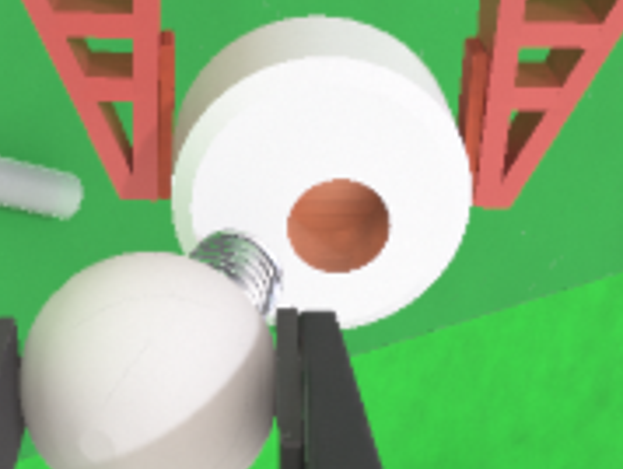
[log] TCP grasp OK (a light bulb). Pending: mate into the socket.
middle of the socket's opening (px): [338, 226]
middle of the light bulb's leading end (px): [238, 273]
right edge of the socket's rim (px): [390, 220]
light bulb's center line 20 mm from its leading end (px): [177, 348]
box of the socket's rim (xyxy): [287, 179, 390, 273]
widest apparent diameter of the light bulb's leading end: 97 px
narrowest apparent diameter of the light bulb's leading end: 81 px
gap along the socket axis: 5.0 mm
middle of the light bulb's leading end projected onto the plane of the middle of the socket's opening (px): [237, 255]
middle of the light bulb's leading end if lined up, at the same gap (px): [342, 244]

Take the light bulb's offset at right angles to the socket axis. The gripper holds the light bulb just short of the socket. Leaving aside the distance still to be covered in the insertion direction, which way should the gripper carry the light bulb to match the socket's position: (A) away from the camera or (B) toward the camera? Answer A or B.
B

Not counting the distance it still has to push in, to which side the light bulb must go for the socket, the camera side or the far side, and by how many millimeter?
To the camera side, 2.2 mm.

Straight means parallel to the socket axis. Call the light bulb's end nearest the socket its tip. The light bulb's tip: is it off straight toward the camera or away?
Away, by 3°.

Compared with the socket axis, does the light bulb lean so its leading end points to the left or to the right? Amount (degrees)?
21° right

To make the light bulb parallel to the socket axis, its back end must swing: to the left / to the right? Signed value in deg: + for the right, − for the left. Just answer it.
+21

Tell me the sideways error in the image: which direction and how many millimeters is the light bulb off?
Left, 12.5 mm

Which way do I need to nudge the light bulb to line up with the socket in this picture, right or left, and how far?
Right, 12.5 mm
